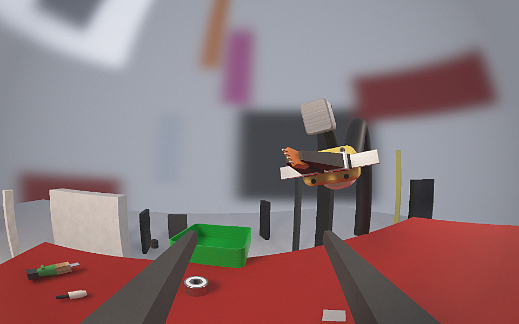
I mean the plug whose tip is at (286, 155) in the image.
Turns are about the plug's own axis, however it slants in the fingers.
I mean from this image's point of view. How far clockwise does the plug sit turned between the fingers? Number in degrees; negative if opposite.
-24.1
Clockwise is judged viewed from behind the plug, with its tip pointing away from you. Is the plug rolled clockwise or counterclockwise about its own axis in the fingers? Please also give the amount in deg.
clockwise, 24.1°
